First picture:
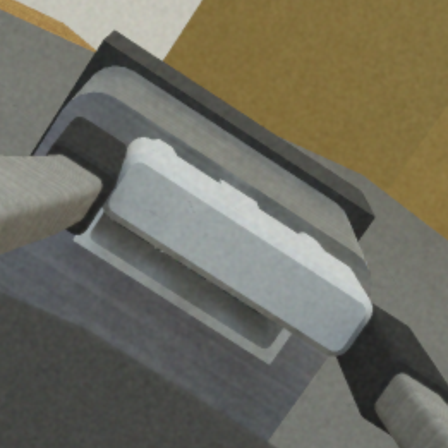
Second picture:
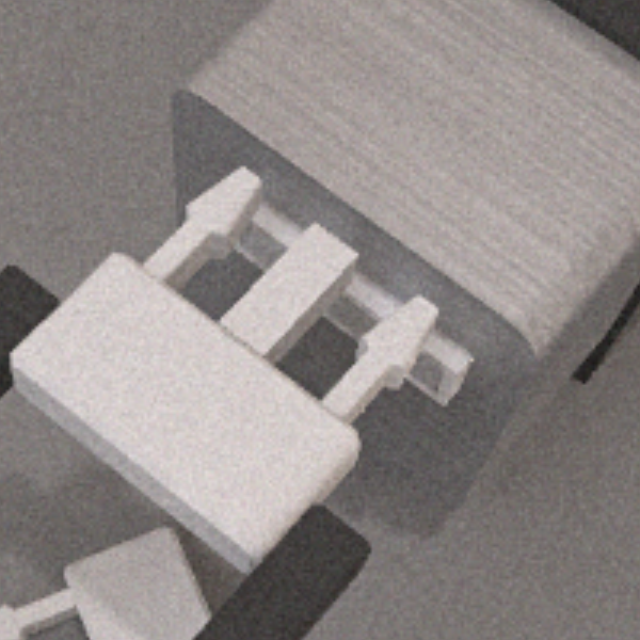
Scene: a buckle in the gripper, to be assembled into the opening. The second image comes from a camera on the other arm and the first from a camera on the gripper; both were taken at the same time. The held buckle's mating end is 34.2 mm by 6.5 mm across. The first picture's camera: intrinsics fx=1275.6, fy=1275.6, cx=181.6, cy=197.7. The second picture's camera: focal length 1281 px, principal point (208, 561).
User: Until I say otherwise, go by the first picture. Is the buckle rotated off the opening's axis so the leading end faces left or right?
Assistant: left
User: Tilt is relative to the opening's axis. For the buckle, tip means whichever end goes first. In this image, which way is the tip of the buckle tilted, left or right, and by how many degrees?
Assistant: Left, 2 degrees
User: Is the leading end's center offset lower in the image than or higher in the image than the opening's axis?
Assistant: higher
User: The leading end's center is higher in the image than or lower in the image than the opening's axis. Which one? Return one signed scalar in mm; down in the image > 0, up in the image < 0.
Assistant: -11.8
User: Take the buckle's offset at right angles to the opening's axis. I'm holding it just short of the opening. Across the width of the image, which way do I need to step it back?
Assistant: To the left.
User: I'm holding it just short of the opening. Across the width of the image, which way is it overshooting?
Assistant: To the right.
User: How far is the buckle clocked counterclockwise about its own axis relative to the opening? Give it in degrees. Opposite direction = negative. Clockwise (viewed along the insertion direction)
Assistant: 0
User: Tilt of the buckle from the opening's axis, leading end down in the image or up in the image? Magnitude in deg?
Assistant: 3° down
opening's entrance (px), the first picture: (189, 277)
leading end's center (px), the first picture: (227, 206)
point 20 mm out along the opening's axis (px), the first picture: (185, 314)
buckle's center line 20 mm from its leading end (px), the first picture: (232, 230)
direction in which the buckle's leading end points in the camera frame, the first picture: [0.00, -0.16, 0.99]
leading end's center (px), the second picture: (335, 250)
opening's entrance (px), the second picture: (336, 305)
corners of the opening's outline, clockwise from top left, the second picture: (237, 216), (444, 371), (435, 394), (236, 244)
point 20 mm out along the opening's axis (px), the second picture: (239, 411)
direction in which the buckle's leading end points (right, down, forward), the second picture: [0.64, -0.72, 0.26]
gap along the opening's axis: 0.4 mm
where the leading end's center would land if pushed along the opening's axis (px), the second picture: (337, 248)
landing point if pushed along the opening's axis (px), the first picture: (227, 206)
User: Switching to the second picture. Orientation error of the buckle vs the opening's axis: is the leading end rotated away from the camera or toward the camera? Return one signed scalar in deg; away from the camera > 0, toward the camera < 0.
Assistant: +3
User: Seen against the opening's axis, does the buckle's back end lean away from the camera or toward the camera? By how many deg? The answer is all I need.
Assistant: 3° toward
